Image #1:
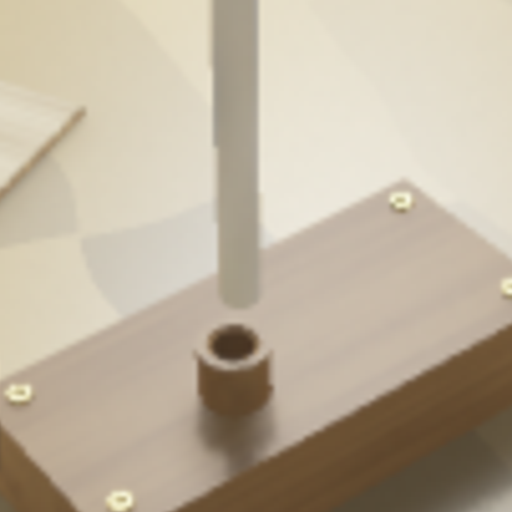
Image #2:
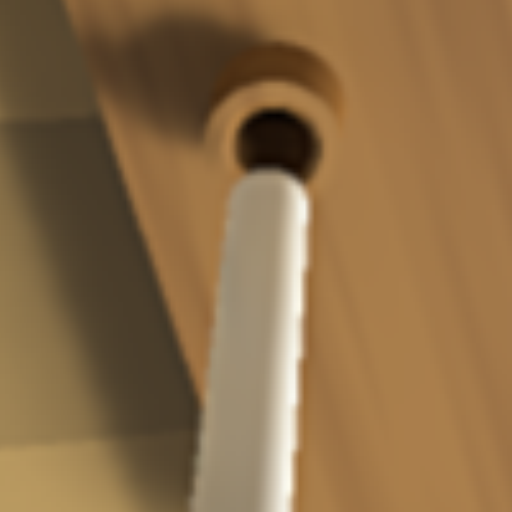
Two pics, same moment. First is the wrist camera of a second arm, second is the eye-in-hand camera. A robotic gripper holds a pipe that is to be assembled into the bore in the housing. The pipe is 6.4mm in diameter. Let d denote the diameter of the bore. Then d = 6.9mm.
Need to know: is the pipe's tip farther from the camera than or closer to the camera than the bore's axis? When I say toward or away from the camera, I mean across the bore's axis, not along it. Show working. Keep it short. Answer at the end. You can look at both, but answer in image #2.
Image #2: tip at x=267, y=206, bore at x=272, y=148
Image #1: tip at x=240, y=295, bore at x=233, y=343
Let g be the gap along the axis, d the offset away from image #2's camera, and s the offset to the right in image #2
s ≈ 0.1 mm
In image #2 it looks 4.7 mm out along the axis: 0.35 g + 0.94 d = 4.7
In image #1 it looks 7.2 mm out along the axis: 0.73 g + 0.13 d + 0.67 s = 7.2
Solving: g = 9.5 mm, d = 1.5 mm
Final answer: Farther
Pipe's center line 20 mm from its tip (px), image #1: x=237, y=190
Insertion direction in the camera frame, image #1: [0.04, 0.72, 0.70]
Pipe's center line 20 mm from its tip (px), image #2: x=258, y=310
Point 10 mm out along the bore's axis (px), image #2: x=267, y=192
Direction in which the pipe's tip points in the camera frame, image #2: [0.12, -0.52, 0.85]
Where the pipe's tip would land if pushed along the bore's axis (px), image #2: x=272, y=165
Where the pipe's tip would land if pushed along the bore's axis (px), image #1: x=242, y=340
